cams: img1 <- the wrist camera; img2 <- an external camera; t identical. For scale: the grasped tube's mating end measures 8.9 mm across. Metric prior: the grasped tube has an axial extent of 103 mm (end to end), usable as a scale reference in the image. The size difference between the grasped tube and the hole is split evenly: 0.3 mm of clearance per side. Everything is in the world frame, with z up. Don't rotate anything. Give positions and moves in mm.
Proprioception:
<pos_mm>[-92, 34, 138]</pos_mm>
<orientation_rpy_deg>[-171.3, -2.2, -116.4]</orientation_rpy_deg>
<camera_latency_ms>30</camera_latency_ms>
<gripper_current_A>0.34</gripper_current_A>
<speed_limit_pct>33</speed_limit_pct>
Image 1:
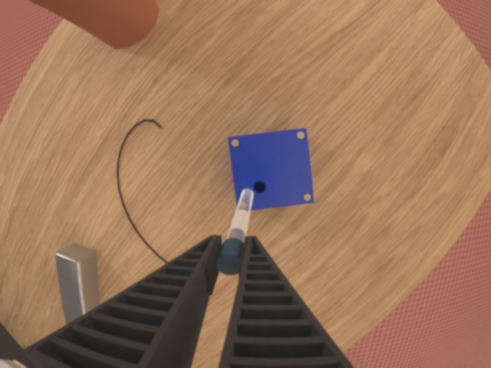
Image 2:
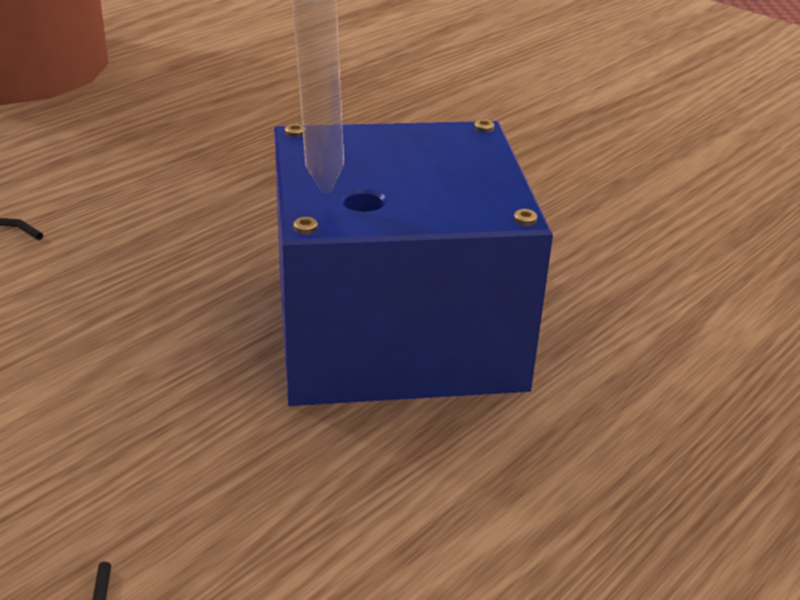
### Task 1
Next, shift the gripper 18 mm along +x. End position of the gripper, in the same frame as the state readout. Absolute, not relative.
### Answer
[-74, 34, 138]
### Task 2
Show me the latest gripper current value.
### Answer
0.34 A
